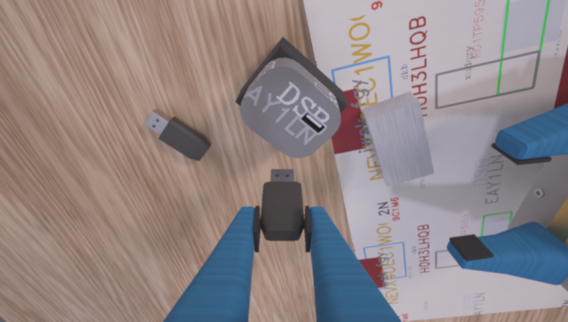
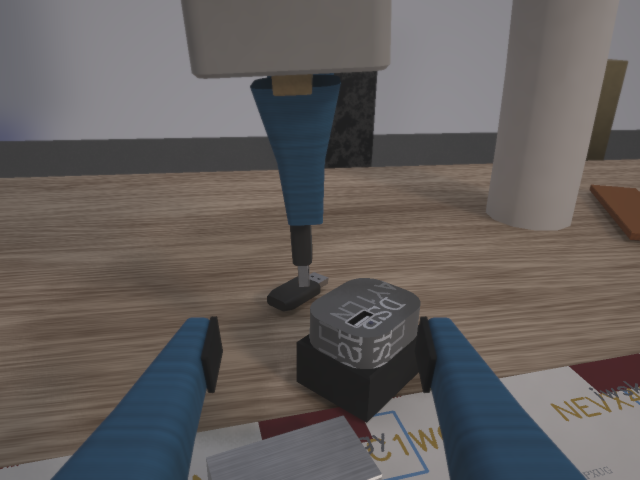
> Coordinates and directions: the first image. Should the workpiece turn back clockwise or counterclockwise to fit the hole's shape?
clockwise

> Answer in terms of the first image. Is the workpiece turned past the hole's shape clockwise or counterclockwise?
counterclockwise

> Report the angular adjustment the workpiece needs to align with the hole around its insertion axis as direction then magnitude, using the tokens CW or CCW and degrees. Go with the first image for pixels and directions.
CW 40.0

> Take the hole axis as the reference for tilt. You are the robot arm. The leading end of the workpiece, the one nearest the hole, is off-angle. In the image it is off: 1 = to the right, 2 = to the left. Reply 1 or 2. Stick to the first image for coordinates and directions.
2

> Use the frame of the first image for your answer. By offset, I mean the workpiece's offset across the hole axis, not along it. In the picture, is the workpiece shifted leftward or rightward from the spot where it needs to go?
It's shifted leftward.

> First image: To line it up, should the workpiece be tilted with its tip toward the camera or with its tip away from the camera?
Tilt it 3.6° with its tip away from the camera.

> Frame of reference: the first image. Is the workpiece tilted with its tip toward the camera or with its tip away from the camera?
It's tilted 3.6° with its tip toward the camera.

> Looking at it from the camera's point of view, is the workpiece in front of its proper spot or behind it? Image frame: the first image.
behind

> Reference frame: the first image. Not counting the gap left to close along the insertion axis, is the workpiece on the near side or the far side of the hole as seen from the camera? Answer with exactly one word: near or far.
far

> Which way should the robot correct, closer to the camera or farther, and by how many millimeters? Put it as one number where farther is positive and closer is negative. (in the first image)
-24 mm
